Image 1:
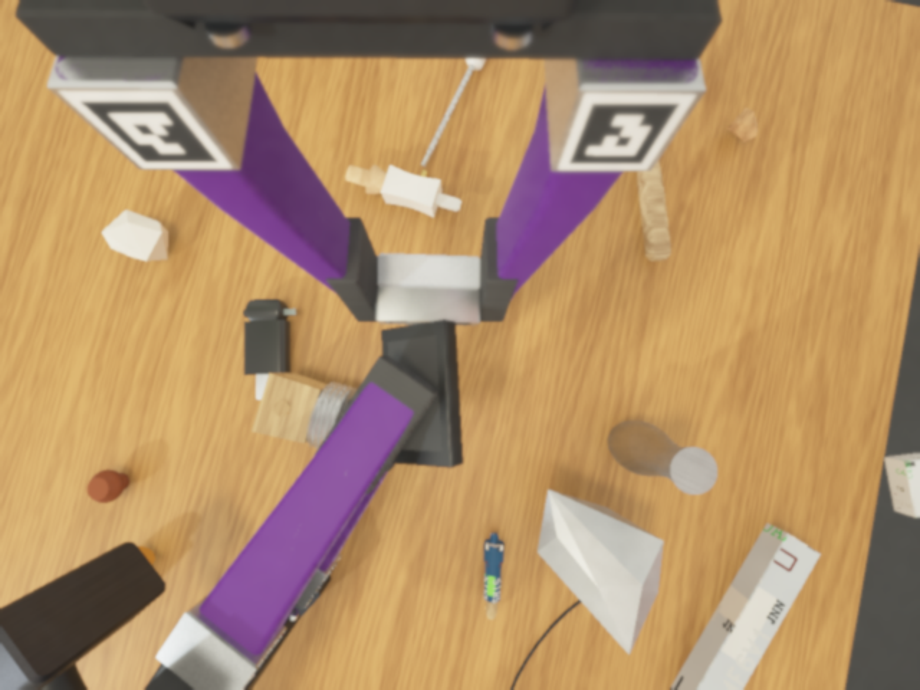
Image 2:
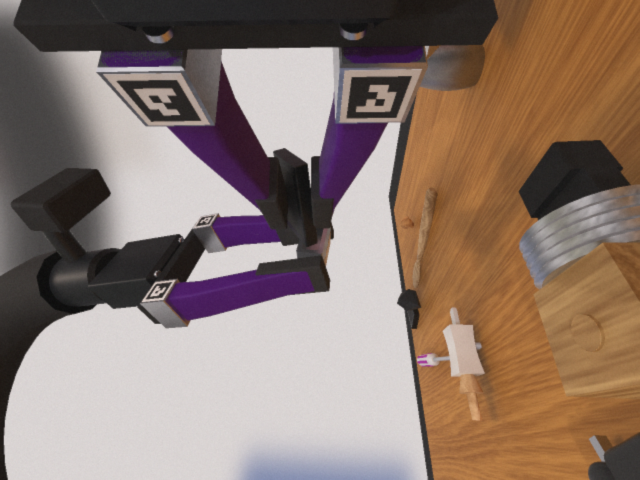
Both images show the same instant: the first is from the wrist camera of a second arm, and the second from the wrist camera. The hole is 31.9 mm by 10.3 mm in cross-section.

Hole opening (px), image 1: (428, 323)
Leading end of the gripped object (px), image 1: (417, 325)
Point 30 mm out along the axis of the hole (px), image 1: (427, 404)
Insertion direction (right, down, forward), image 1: [0.02, -1.00, 0.04]
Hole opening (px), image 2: (314, 232)
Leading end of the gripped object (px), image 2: (301, 233)
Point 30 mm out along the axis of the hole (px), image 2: (311, 189)
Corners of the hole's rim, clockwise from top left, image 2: (310, 216), (326, 217), (318, 250), (300, 248)
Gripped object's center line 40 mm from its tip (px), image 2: (291, 171)
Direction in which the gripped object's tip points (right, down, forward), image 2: [0.10, 0.80, 0.60]
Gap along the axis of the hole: 0.0016 m
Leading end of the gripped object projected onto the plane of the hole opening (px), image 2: (302, 235)
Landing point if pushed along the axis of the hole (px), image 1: (417, 321)

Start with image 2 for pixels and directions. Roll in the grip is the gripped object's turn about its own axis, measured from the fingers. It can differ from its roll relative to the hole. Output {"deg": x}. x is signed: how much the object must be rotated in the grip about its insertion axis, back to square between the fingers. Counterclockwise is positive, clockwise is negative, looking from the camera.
{"deg": -27}

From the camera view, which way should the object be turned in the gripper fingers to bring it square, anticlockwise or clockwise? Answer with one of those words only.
clockwise

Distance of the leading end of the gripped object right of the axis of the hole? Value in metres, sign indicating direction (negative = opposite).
-0.0077

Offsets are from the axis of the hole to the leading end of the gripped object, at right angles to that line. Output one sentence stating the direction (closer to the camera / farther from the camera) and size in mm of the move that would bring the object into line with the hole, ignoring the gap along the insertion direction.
Move it 2.2 mm farther from the camera.

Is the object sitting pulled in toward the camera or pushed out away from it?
Pulled in toward the camera, 2.2 mm.

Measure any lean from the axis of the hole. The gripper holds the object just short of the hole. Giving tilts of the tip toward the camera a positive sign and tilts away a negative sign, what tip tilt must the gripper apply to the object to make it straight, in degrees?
-5°

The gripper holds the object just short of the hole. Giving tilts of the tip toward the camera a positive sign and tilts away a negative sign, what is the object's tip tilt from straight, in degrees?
+5°

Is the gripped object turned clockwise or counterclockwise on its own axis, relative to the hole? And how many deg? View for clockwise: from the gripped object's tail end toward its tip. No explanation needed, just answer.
Counterclockwise, 37°

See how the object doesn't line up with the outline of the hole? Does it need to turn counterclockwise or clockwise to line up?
clockwise

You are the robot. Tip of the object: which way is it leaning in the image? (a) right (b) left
a
